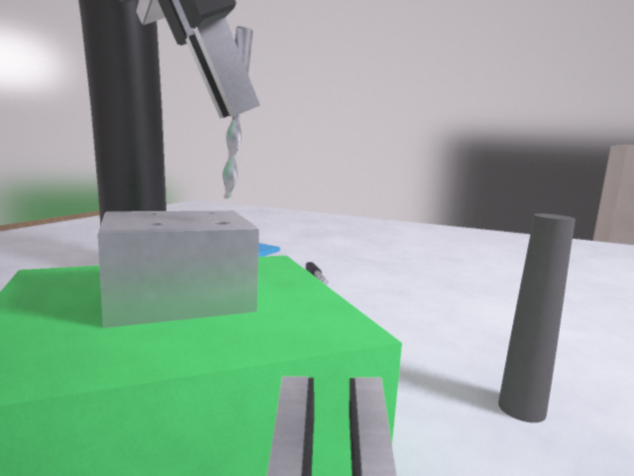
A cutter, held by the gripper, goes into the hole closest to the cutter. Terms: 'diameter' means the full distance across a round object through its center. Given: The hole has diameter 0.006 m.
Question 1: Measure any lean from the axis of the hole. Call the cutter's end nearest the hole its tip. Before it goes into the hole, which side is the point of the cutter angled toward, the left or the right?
It's angled toward the left.
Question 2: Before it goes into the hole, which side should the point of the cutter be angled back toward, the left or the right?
It should be angled back toward the right.
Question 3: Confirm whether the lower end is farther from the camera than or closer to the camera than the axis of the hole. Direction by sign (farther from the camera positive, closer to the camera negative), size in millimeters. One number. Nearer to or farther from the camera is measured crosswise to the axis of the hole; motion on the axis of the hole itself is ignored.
-2
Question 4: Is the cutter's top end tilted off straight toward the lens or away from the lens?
Toward the lens, 12 degrees.
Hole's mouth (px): [221, 222]
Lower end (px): [227, 196]
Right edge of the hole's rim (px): [229, 223]
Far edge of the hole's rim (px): [221, 221]
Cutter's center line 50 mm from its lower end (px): [242, 52]
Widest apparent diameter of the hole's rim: 16 px
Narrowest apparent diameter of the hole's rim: 3 px
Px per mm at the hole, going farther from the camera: 0.5
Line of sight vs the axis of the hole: 80°
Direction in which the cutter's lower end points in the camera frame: [-0.18, 0.91, 0.38]
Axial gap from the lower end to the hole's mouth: 10 mm
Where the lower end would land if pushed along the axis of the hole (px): [227, 223]
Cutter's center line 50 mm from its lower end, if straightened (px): [228, 53]
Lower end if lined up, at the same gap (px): [221, 195]
